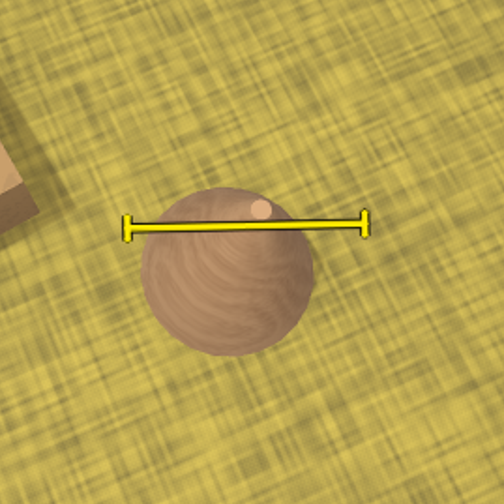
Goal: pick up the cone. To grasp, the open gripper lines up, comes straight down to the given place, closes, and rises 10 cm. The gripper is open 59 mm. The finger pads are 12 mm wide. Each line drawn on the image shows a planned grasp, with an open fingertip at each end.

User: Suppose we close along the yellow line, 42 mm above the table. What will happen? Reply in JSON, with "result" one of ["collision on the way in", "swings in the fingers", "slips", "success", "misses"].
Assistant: {"result": "success"}
